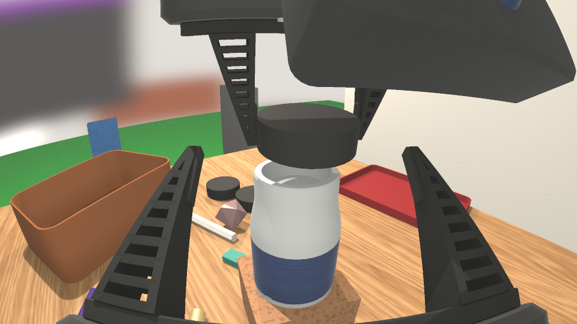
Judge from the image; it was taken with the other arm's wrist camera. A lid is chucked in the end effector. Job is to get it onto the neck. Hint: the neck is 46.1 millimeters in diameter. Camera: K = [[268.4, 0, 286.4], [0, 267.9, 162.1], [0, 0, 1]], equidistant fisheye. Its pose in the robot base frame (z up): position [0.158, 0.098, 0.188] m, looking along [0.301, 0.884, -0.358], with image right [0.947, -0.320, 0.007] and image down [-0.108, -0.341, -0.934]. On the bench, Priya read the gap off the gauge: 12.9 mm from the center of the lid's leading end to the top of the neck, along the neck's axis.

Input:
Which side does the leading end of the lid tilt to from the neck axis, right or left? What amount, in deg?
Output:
Left, 2 degrees

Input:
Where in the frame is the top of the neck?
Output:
(296, 169)

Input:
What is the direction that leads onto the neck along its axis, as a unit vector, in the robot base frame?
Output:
[0.00, 0.00, -1.00]

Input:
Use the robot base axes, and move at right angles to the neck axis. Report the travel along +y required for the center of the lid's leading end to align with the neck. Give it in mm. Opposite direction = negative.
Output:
0

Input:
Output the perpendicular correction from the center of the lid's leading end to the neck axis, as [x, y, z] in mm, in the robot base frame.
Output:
[-5.2, 0.0, 0.0]

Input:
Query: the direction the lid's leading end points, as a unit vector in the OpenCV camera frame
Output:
[-0.03, 0.89, 0.45]

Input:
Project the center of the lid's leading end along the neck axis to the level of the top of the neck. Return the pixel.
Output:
(306, 168)

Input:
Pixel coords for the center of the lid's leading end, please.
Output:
(306, 145)

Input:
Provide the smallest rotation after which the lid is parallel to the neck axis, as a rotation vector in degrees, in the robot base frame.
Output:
[-6, 1, 0]

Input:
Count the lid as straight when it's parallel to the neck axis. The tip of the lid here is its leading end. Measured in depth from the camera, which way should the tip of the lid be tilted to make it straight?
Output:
Toward the camera

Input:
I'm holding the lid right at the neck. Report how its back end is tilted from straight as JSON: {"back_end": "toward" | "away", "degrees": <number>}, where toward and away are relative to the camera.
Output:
{"back_end": "toward", "degrees": 6}

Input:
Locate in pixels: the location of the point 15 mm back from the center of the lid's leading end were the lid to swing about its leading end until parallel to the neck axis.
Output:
(307, 117)

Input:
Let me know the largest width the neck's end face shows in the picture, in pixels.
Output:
83 px

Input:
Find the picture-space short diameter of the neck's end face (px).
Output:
32 px
